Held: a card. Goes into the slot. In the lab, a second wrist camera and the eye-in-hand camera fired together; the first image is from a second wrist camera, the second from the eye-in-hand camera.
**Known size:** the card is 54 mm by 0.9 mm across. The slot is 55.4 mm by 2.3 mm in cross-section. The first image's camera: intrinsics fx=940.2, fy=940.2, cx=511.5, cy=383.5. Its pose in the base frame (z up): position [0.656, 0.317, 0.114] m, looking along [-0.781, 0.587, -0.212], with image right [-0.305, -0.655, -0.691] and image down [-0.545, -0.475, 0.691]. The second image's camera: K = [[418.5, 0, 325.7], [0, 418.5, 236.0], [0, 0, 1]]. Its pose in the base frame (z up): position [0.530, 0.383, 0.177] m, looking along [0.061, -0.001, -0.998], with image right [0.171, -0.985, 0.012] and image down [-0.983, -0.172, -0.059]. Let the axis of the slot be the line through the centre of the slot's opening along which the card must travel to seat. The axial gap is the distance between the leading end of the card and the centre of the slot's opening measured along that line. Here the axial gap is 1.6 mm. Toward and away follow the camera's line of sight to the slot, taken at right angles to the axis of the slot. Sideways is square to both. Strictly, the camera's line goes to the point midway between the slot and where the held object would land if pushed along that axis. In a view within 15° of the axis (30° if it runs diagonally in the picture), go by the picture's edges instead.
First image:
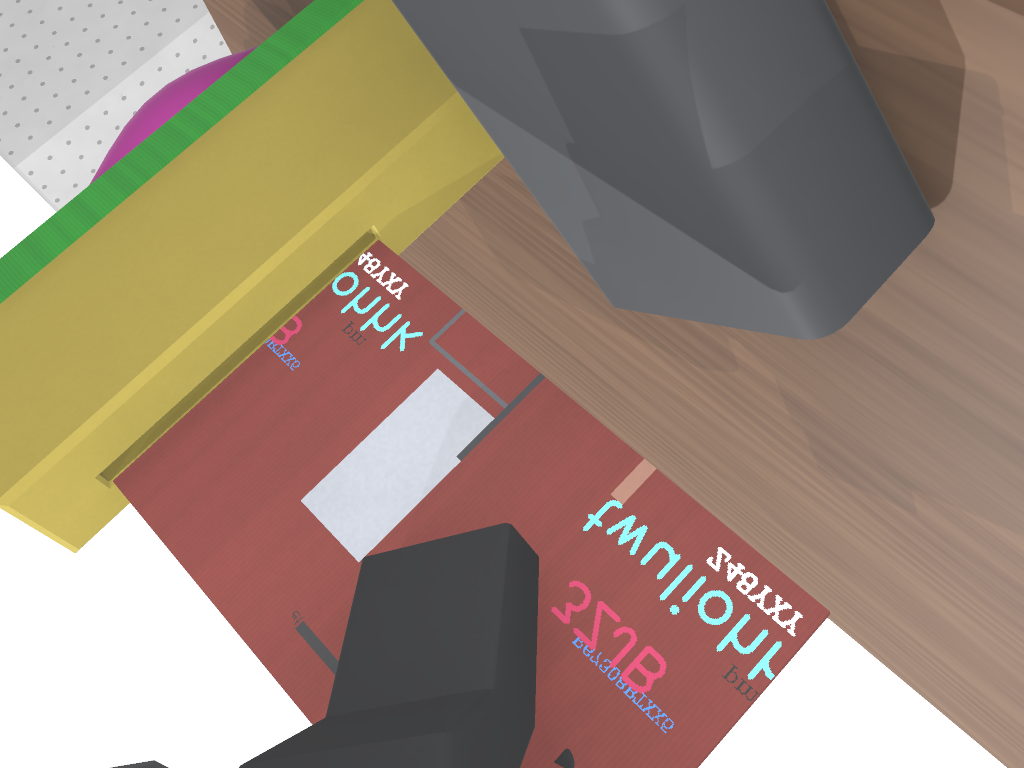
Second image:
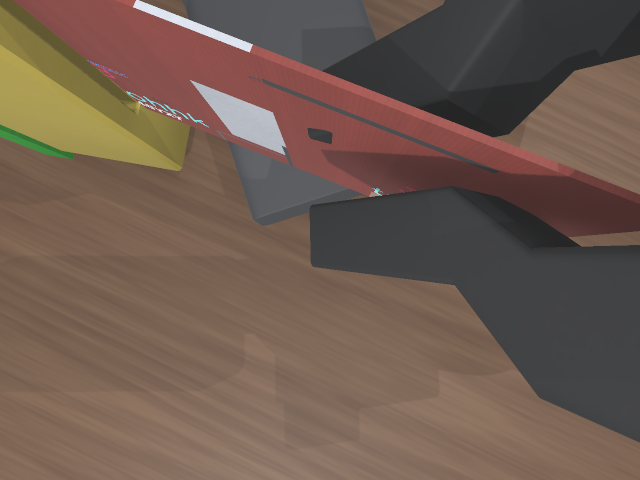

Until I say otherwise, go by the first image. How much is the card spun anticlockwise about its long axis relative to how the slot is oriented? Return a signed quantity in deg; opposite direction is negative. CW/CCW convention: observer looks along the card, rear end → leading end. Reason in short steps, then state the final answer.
Across its leading end, its midline runs from (120, 474) to (372, 246)
Matched to the slot, that would run from (119, 474) to (373, 247)
So it's rolled about 1° anticlockwise
=> 1
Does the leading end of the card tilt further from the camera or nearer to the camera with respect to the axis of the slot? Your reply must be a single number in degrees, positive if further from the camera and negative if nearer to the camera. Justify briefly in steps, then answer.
If it were straight, the card would be seen about 41° from end-on
It's seen about 53° from end-on
Its rear end leans 53 - 41 = 12° further from the camera, so its leading end points nearer to the camera
=> -12
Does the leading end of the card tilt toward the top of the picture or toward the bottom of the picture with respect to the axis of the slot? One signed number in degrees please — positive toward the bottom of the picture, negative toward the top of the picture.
-1
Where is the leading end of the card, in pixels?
(251, 356)
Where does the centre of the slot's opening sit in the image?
(246, 352)
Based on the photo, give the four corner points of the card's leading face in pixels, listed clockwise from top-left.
(119, 473), (371, 244), (373, 247), (122, 475)
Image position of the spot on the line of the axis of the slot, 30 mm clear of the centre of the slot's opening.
(354, 453)
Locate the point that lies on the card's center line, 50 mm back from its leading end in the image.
(471, 575)
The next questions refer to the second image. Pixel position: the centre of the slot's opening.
(66, 47)
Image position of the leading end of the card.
(76, 48)
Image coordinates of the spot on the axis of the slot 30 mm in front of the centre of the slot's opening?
(241, 78)
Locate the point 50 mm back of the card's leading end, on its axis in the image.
(351, 156)
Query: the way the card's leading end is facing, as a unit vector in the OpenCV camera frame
[-0.93, -0.37, 0.03]
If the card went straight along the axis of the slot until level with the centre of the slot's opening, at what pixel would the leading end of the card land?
(67, 47)
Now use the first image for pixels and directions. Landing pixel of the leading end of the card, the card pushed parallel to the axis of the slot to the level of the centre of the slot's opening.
(245, 351)
